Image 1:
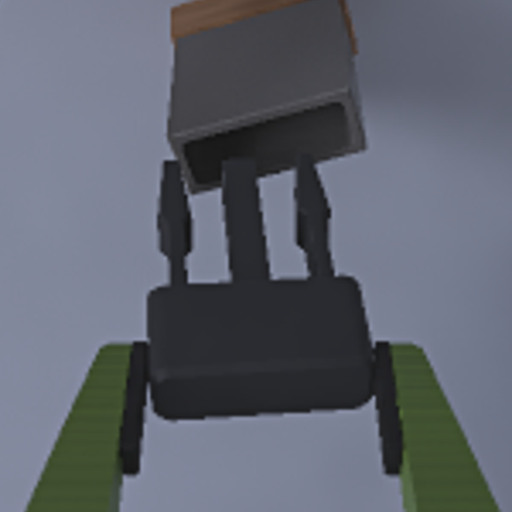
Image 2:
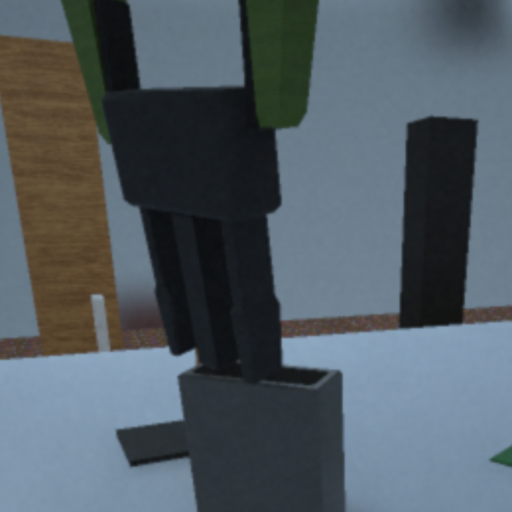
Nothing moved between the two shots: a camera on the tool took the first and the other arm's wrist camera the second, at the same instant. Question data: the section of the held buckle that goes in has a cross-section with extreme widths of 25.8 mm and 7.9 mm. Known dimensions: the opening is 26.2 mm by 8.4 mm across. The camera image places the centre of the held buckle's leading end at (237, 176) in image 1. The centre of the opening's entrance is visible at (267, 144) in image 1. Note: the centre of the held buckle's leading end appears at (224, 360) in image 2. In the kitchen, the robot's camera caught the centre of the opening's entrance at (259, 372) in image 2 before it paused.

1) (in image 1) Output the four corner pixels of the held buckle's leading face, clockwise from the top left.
(162, 160), (312, 153), (310, 192), (165, 199)
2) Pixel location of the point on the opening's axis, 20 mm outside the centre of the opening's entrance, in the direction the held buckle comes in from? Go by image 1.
(269, 217)
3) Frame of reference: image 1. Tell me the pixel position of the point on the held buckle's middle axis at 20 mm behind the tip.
(248, 265)
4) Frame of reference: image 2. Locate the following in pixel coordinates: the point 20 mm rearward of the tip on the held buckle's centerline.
(207, 254)
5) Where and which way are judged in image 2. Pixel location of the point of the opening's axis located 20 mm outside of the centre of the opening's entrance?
(249, 264)
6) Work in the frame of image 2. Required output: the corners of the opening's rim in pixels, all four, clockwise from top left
(189, 372), (212, 359), (330, 371), (313, 386)
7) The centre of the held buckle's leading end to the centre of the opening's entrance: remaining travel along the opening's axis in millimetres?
2.6 mm
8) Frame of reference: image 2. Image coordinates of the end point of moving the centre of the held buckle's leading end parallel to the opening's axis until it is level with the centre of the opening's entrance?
(226, 373)
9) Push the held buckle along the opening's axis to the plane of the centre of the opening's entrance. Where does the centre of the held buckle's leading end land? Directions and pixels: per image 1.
(237, 167)
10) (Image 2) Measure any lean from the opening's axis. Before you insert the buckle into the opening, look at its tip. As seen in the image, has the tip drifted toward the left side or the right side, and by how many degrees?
The right side, 2 degrees
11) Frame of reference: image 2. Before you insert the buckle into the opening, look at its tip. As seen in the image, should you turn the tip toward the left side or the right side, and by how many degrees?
The left side, 2 degrees
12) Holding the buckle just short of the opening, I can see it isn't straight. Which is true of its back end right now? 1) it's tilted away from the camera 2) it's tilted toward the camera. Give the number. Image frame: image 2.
2
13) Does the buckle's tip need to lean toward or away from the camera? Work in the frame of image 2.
It needs to lean toward the camera.
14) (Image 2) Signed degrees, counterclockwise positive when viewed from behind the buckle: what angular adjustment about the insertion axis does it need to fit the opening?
+17
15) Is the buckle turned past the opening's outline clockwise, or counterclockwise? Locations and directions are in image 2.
clockwise
